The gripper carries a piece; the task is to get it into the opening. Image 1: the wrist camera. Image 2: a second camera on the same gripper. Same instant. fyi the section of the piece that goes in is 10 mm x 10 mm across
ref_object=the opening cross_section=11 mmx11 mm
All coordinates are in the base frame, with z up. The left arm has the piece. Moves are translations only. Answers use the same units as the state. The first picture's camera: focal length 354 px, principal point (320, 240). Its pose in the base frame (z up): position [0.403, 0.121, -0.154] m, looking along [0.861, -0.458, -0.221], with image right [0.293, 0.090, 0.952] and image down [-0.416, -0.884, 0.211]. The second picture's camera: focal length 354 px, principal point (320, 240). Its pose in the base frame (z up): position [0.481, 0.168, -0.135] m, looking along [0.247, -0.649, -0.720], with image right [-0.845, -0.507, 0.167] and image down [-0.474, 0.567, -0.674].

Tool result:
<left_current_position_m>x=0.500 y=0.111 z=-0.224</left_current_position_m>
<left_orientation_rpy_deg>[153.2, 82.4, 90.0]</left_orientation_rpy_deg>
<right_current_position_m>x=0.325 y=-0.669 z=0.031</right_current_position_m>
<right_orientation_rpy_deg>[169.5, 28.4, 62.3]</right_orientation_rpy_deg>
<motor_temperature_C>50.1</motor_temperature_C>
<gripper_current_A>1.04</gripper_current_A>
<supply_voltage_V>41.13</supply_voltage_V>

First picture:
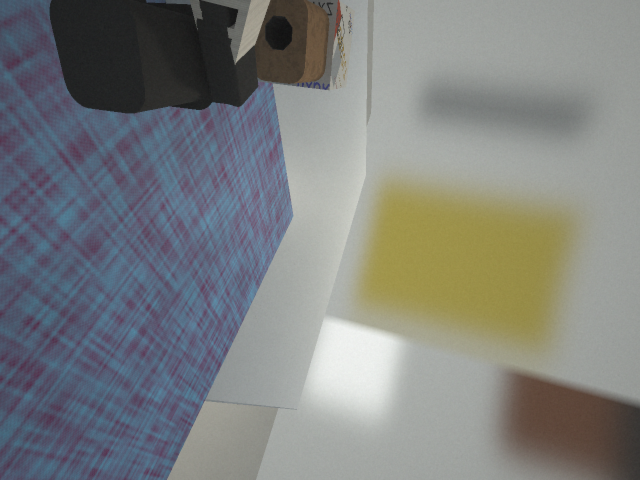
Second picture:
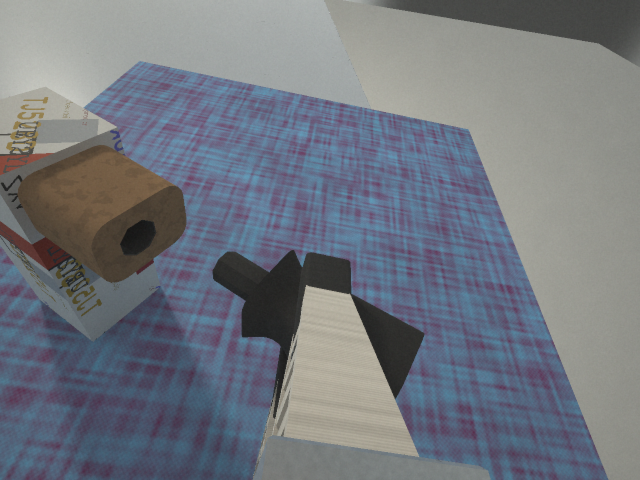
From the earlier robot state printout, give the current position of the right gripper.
x=0.325 y=-0.669 z=0.031
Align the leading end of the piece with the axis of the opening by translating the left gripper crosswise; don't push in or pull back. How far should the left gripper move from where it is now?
x=0.000 y=0.011 z=0.006
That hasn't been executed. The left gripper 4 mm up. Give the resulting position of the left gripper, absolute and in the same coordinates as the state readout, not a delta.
x=0.500 y=0.111 z=-0.220
